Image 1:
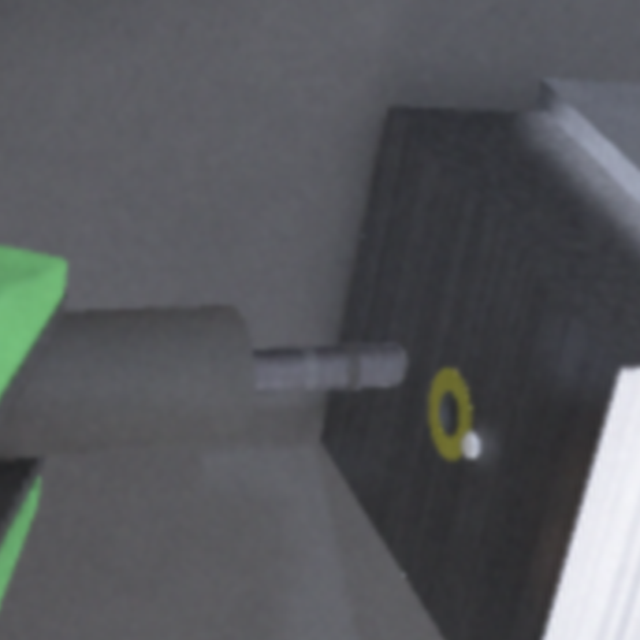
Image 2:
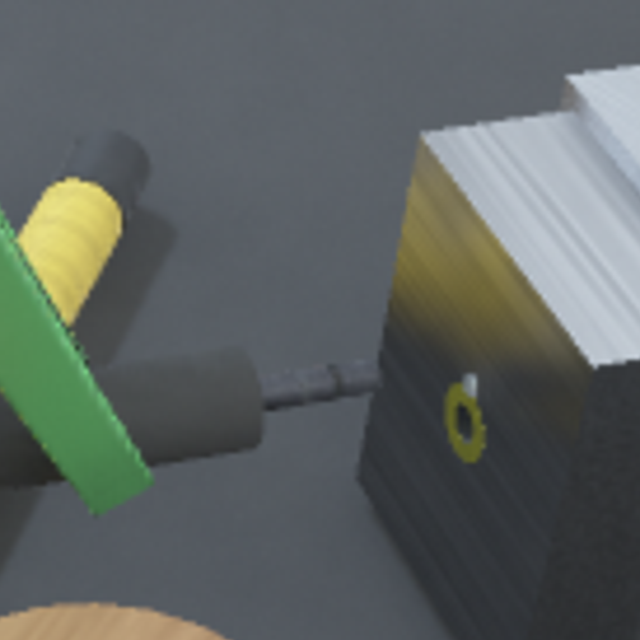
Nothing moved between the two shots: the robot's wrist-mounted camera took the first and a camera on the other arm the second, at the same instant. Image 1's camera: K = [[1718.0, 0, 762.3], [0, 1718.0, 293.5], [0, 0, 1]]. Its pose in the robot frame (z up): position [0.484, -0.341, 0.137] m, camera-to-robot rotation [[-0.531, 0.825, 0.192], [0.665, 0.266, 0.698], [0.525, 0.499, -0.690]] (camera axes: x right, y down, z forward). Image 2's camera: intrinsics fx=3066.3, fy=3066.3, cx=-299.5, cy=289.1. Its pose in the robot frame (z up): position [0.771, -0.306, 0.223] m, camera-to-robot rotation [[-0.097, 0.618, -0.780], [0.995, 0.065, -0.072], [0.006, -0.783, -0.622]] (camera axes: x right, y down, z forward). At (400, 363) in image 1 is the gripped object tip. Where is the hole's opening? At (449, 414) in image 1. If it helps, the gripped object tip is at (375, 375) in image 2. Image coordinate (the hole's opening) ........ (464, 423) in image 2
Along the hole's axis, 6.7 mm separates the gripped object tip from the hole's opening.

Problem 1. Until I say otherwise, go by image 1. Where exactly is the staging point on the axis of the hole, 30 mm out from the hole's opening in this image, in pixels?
(89, 441)
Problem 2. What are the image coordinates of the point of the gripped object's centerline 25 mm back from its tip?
(82, 381)
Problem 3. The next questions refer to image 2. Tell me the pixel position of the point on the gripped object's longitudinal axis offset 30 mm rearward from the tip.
(89, 422)
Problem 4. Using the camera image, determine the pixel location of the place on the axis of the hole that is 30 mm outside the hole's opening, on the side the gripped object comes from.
(178, 471)
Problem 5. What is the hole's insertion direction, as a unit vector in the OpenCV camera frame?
[0.97, -0.15, 0.19]
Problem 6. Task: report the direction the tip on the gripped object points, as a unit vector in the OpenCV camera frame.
[0.97, -0.15, 0.19]
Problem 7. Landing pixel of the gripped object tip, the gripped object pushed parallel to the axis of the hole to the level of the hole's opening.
(438, 365)
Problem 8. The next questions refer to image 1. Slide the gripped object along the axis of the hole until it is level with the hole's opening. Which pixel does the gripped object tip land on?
(475, 359)
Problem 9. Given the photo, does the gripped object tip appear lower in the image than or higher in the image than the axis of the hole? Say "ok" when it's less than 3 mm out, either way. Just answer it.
Higher
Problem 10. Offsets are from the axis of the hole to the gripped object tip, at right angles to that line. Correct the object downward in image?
Yes
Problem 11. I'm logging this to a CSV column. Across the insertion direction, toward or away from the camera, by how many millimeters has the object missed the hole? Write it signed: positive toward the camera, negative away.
5
